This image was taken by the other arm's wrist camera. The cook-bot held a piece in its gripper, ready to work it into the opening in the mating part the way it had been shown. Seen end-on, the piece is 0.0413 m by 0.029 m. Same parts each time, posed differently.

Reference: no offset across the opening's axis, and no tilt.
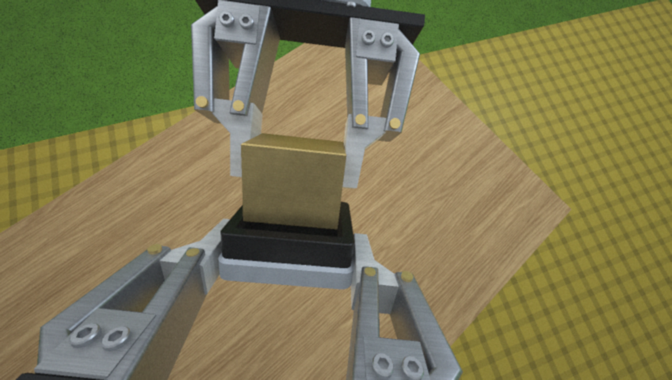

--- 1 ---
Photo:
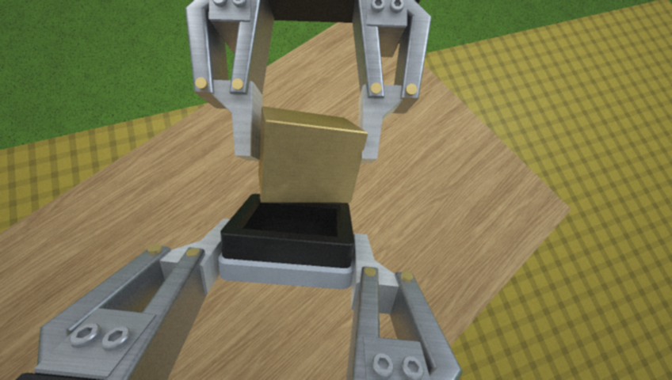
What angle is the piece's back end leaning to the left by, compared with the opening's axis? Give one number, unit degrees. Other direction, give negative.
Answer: -3.8

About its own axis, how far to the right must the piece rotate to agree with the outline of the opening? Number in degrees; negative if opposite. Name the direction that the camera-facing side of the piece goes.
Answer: -18.1

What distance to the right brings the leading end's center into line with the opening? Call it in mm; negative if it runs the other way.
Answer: -3

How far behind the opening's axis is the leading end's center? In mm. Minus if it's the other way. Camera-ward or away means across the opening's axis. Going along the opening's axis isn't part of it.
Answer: +4

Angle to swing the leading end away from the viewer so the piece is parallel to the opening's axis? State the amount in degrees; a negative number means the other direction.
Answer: -5.1
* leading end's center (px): (302, 188)
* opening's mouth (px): (295, 214)
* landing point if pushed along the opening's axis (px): (301, 211)
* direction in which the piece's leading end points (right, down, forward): [-0.18, 0.88, 0.43]

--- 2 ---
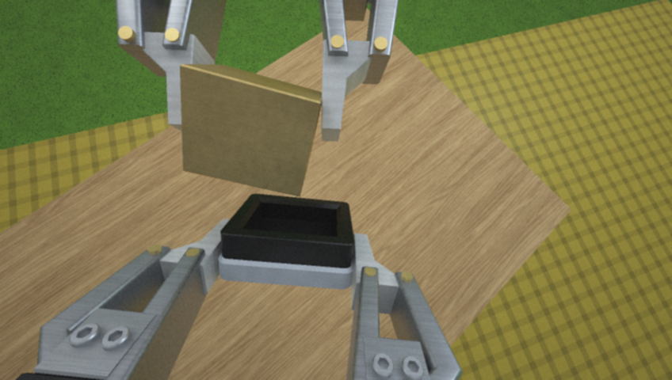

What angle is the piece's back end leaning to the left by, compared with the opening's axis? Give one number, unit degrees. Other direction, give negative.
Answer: -7.0

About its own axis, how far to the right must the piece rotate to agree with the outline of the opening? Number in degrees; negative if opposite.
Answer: -0.8

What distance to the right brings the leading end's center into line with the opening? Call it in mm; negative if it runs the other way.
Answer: +18

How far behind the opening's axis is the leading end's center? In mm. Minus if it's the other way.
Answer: -9

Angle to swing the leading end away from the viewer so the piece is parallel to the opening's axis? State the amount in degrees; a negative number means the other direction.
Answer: -7.6
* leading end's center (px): (255, 169)
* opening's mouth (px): (295, 214)
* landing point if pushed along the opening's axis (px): (255, 223)
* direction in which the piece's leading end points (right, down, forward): [-0.25, 0.86, 0.44]

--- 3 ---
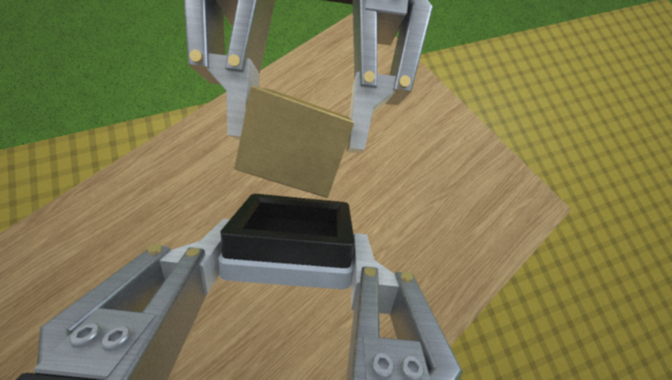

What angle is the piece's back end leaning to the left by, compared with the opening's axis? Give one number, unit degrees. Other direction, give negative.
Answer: -12.5

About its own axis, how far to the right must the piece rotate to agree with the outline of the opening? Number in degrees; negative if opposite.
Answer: 0.0

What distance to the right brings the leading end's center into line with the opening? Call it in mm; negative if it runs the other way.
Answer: +5

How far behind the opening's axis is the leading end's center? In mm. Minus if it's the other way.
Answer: +5
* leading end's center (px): (287, 175)
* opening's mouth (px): (295, 214)
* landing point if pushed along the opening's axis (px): (286, 210)
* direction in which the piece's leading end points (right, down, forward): [-0.32, 0.89, 0.32]

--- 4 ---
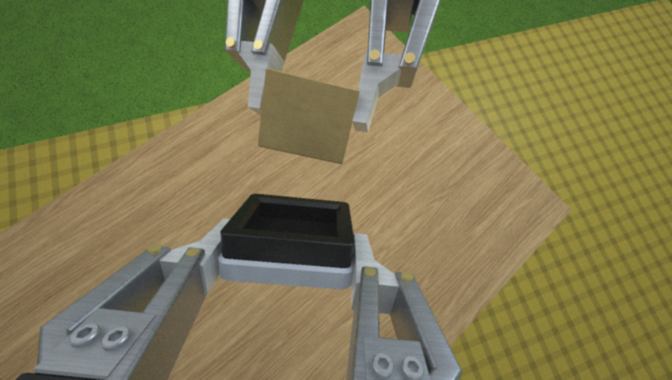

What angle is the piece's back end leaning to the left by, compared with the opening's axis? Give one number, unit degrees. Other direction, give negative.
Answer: -6.3

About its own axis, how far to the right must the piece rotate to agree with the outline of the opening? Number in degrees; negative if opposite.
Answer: 0.0

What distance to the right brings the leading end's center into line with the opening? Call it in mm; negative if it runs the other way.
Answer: -3

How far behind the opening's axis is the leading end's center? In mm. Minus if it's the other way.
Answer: +21

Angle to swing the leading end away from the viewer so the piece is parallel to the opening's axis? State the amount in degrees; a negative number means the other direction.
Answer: -0.9
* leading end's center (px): (304, 149)
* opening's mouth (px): (295, 214)
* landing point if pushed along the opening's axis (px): (301, 198)
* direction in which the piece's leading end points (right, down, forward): [-0.22, 0.91, 0.35]

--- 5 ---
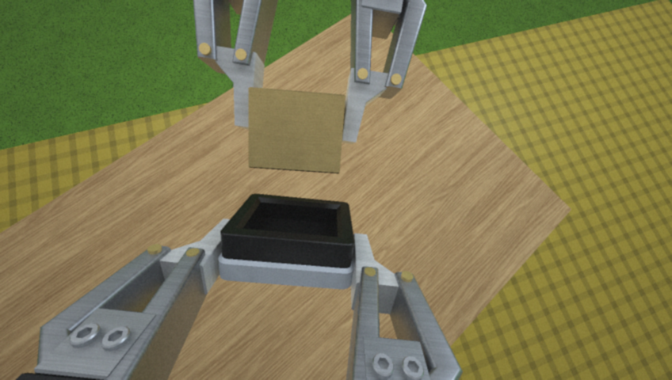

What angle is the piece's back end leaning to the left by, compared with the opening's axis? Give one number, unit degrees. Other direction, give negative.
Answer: +0.9

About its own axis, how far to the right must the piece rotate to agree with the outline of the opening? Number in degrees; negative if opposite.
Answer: 0.0

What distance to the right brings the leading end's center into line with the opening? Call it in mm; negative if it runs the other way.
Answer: 0

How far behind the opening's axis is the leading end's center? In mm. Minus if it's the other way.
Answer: +12

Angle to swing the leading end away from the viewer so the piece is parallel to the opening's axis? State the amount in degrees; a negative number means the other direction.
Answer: +9.3
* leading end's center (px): (298, 167)
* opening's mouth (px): (295, 214)
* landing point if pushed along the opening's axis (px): (296, 204)
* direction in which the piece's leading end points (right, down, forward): [-0.07, 0.98, 0.21]

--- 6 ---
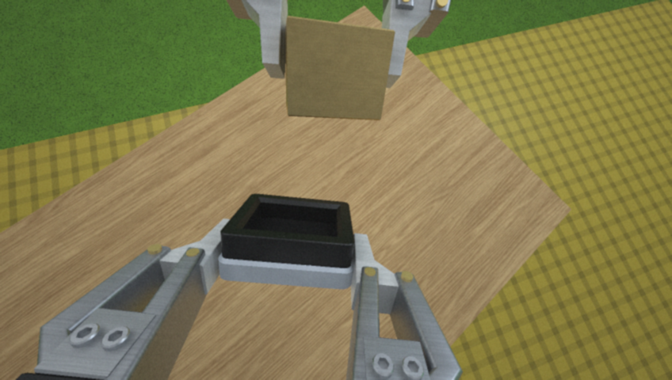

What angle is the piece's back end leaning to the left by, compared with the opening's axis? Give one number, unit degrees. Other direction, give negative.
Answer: +1.8

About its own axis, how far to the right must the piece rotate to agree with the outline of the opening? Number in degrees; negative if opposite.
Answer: -11.5

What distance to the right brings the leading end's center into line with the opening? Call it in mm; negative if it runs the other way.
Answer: -13

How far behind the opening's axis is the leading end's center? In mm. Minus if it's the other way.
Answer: +14

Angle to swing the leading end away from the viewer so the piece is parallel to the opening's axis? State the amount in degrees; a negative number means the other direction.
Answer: -5.7
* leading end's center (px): (330, 112)
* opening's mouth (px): (295, 214)
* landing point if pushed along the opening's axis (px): (321, 204)
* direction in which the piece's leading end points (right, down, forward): [-0.08, 0.89, 0.45]

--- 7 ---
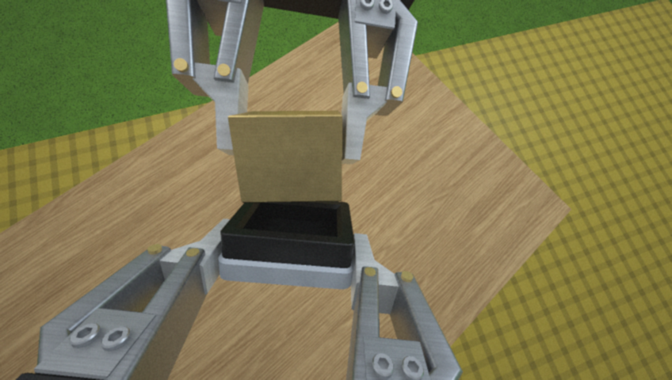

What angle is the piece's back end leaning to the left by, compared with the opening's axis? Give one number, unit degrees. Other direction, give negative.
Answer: +6.5

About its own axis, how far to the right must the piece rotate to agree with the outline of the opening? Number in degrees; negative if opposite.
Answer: -0.9

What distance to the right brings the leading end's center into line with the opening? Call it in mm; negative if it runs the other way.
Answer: 0

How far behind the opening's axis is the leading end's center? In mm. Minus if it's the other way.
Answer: -3
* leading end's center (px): (296, 189)
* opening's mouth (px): (295, 214)
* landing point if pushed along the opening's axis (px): (294, 217)
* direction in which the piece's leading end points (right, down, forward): [0.01, 0.93, 0.36]
